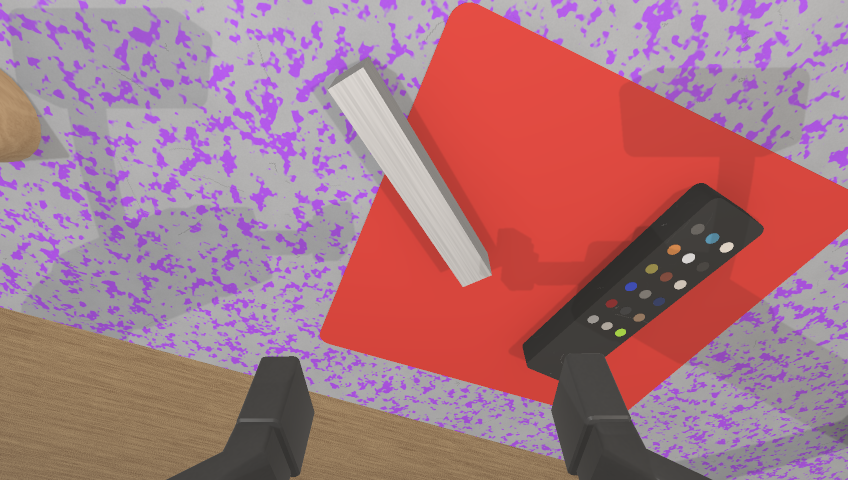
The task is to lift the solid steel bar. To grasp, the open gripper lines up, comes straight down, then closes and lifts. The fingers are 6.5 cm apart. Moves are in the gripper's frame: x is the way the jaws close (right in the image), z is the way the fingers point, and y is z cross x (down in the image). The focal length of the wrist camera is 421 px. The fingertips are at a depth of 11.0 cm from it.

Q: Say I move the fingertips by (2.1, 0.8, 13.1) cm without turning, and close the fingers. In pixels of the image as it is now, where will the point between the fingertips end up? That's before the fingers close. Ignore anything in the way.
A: (469, 180)

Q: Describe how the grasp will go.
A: A finger hits the solid steel bar on the way in.

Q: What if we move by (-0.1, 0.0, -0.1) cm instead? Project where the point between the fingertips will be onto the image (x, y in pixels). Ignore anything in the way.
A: (429, 388)

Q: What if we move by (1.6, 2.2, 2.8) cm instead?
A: (477, 354)
